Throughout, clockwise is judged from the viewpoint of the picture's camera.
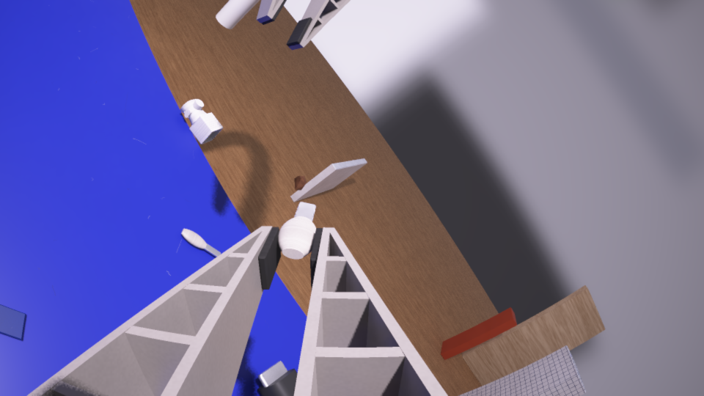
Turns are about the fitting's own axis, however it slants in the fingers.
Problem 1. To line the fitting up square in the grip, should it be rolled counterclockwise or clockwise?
counterclockwise
